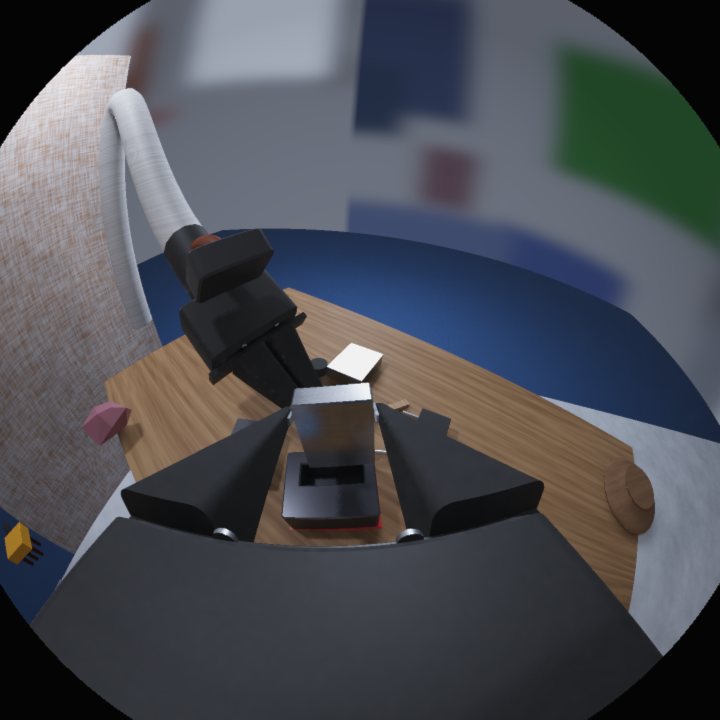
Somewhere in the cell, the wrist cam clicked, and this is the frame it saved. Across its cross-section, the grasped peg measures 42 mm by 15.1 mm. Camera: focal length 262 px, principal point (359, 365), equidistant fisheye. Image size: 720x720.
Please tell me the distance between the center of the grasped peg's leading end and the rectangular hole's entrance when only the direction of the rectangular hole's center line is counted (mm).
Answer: 13.2 mm

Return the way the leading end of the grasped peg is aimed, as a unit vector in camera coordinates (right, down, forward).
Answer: [0.05, 0.83, 0.56]

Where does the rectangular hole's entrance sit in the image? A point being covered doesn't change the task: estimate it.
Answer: (331, 473)

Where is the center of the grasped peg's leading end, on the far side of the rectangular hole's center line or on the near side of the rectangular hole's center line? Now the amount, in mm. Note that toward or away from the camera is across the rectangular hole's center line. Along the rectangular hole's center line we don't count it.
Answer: far side, 3.6 mm

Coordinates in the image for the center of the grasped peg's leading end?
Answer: (342, 457)

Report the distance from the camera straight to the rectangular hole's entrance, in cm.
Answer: 18.5 cm

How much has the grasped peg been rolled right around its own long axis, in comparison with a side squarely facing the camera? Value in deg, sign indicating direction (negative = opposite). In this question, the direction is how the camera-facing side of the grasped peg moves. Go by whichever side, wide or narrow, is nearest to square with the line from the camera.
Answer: -7

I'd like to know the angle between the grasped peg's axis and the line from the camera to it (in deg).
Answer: 37°

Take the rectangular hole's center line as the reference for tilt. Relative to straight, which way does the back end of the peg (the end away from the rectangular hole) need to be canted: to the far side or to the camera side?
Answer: Camera side

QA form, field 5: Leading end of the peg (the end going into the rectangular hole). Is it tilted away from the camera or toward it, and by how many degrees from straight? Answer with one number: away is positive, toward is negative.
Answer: -6°

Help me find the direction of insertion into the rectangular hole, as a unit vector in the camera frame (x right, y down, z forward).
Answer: [0.02, 0.77, 0.63]

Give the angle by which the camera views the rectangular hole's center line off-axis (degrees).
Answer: 28°

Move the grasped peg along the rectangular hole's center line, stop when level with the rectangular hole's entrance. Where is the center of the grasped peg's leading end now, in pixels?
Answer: (343, 467)

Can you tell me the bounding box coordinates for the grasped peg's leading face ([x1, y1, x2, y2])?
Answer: [311, 447, 373, 467]

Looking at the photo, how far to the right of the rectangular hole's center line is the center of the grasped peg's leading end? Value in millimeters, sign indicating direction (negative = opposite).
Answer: 8.7

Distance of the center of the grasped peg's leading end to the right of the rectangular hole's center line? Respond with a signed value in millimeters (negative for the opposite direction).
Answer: 8.7

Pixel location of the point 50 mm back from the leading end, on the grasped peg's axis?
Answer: (332, 401)
